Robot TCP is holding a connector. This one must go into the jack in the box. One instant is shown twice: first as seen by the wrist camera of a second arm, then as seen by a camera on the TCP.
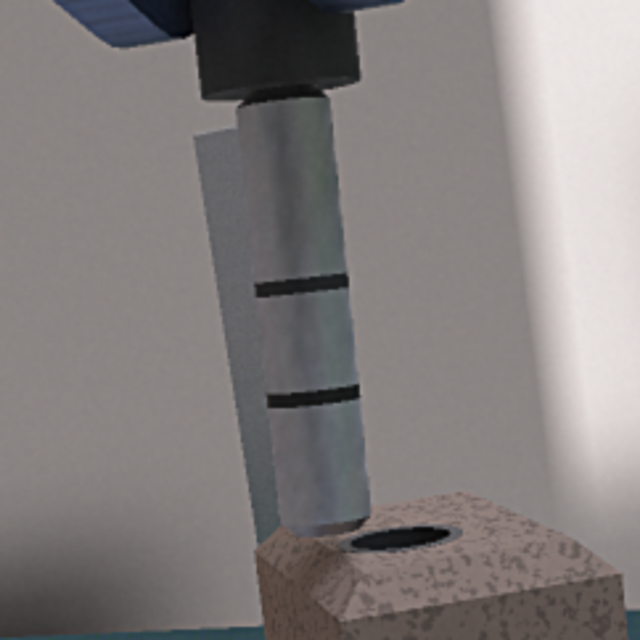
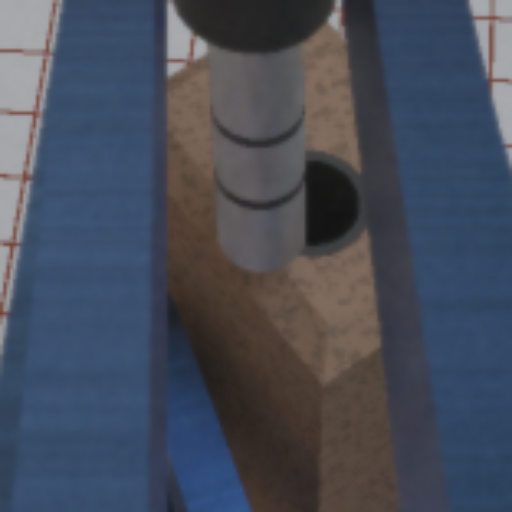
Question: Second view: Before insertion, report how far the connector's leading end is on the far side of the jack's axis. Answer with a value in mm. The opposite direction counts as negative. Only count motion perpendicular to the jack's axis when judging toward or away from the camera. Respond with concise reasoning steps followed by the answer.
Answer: The second view: leading end at (261, 240), jack at (311, 202)
The first view: leading end at (327, 531), jack at (400, 539)
Let g be the gap along the axis, d the offset away from the second view's camera, and s the offset to the right in the second view
s ≈ -3.6 mm
In the second view it looks -2.9 mm out along the axis: 0.49 g + 0.87 d + 0.02 s = -2.9
In the first view it looks 1.0 mm out along the axis: 0.98 g + 0.18 d - 0.08 s = 1.0
Solving: g = 1.5 mm, d = -4.1 mm
Answer: -4.1
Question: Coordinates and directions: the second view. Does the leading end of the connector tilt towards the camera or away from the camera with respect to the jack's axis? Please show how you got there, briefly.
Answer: If it were straight, the connector would be seen about 29° from end-on
It's seen about 32° from end-on
Its rear end leans 32 - 29 = 3° away from the camera, so its leading end points towards the camera
Answer: Towards
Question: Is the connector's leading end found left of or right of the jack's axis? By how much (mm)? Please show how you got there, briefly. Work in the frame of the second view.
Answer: Leading end at (261, 240), jack at (311, 202)
Gap along the axis ≈ 1.6 mm
Pushed straight in, it lands at (261, 251)
Its miss has a component of 49.1 px left
Scale that way ≈ 13.71 px/mm
Offset = 49.1 / 13.71 = 3.6 mm
Answer: Left, 3.6 mm
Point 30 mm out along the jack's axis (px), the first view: (352, 103)
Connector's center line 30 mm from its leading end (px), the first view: (281, 89)
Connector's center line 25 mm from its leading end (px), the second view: (255, 33)
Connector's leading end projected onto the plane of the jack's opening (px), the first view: (330, 553)
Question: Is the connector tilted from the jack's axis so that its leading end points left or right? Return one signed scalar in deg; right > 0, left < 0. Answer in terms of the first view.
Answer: -1
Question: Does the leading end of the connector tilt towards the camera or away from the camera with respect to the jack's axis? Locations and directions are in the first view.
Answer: Towards
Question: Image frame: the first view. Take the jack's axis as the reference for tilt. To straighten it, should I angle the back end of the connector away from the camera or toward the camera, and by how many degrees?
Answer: Toward the camera, 3 degrees
